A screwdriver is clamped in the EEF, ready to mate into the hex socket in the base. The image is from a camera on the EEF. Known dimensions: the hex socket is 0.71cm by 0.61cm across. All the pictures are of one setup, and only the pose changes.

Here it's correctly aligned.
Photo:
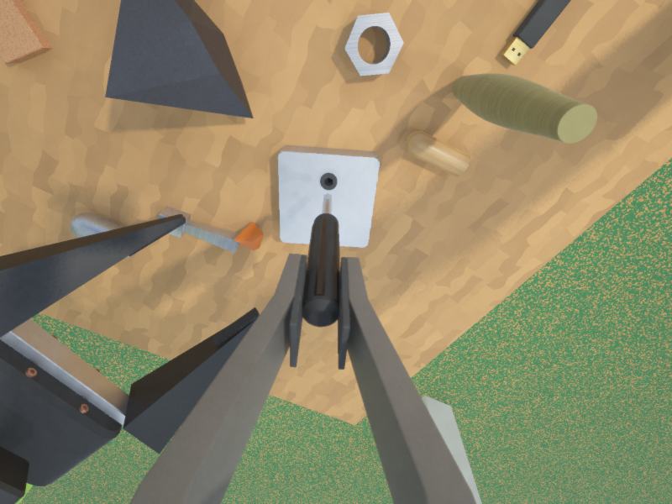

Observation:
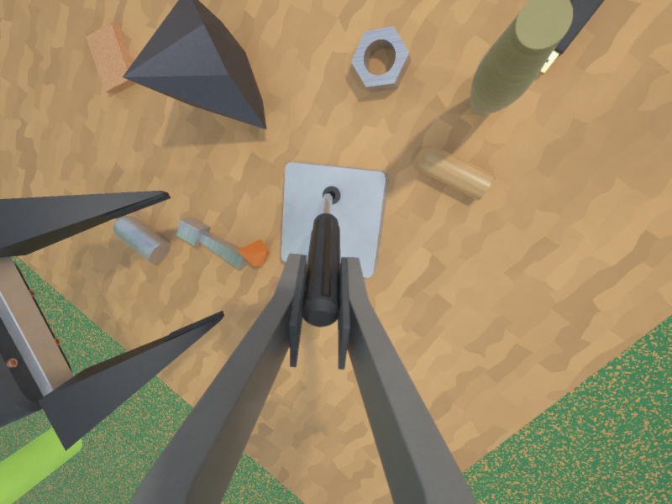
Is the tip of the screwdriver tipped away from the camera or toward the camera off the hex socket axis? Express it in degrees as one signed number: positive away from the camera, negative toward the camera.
11

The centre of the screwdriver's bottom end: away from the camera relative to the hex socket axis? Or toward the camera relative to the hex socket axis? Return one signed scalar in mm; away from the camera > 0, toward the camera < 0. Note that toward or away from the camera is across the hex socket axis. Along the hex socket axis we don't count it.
-1.5
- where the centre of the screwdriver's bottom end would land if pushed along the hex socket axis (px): (333, 195)

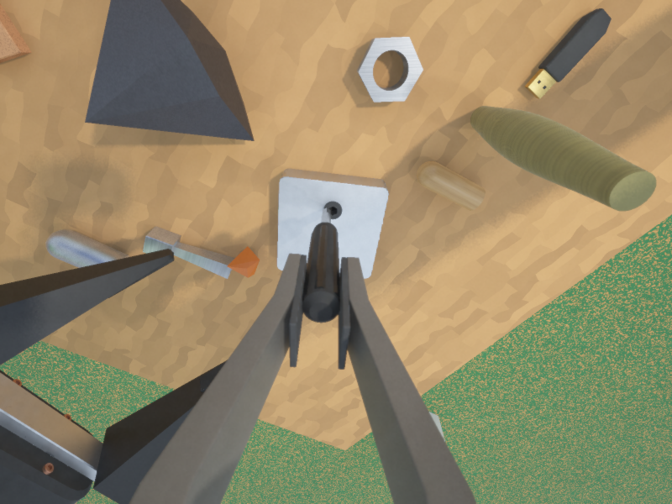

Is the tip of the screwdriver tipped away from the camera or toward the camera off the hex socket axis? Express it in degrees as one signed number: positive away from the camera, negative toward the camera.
7

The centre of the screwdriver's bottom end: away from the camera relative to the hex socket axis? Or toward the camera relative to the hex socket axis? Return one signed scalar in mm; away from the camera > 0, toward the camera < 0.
0.0
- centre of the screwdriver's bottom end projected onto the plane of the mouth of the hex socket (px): (326, 210)

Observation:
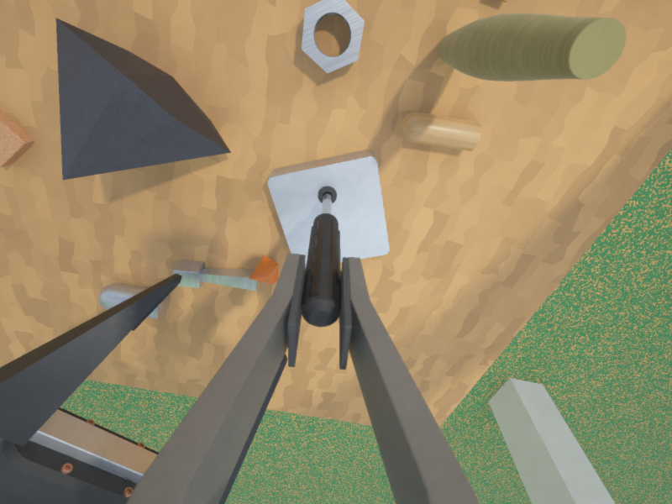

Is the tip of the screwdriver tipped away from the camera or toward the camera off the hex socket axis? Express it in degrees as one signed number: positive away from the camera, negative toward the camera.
0

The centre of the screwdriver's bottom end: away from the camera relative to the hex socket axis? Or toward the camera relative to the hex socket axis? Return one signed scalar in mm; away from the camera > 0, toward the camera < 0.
-0.1
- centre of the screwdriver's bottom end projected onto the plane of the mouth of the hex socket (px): (327, 196)

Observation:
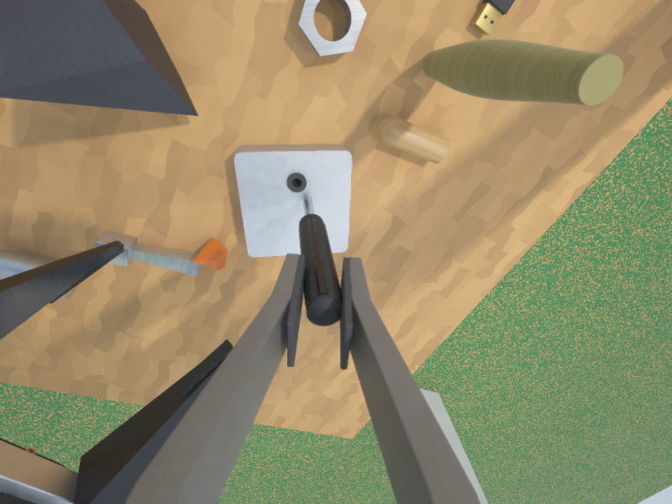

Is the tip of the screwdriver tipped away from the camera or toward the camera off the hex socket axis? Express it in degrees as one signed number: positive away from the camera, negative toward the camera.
0

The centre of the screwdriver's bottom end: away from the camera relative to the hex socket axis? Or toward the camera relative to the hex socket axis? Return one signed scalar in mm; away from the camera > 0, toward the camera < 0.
11.4
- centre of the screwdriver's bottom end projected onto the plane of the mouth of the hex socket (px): (307, 198)

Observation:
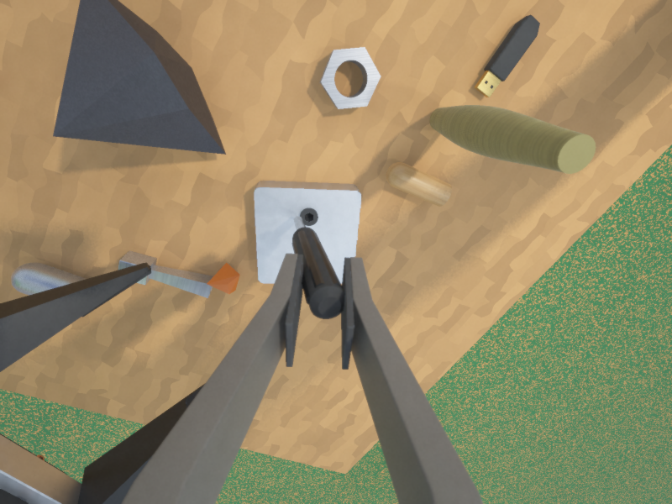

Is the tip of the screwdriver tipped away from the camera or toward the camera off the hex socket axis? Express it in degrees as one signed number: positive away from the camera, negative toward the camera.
6

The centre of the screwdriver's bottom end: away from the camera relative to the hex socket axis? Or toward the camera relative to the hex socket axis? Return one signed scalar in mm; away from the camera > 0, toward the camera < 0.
-0.5
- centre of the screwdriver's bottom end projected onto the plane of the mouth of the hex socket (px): (297, 217)

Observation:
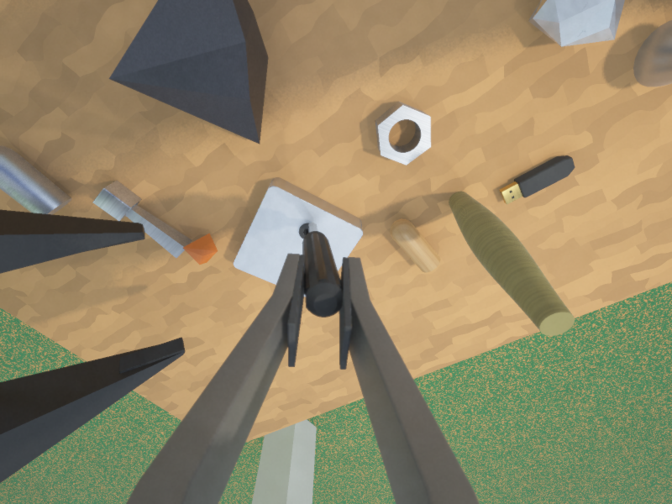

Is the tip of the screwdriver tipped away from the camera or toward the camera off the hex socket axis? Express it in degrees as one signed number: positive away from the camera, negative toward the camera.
15

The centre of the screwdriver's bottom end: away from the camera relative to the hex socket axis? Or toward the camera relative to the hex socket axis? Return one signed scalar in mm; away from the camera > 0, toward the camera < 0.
-7.6
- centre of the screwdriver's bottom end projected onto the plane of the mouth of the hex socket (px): (312, 224)

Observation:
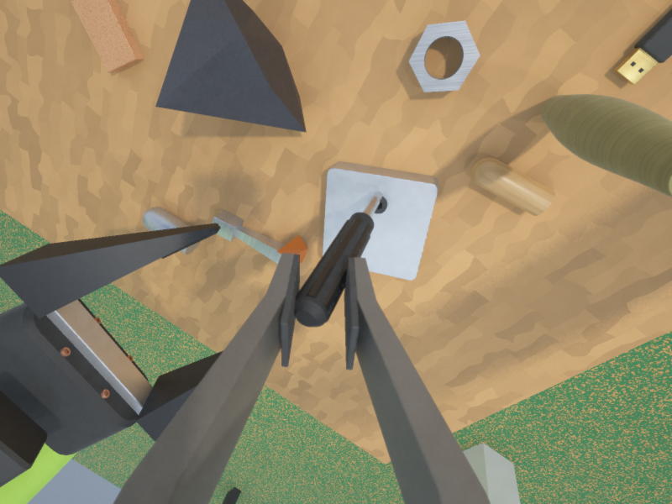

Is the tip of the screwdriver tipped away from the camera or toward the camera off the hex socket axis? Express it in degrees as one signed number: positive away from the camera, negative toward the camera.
-5

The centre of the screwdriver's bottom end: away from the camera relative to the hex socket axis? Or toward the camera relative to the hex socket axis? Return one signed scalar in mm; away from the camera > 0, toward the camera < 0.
-9.8
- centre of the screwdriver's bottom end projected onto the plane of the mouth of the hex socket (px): (380, 191)
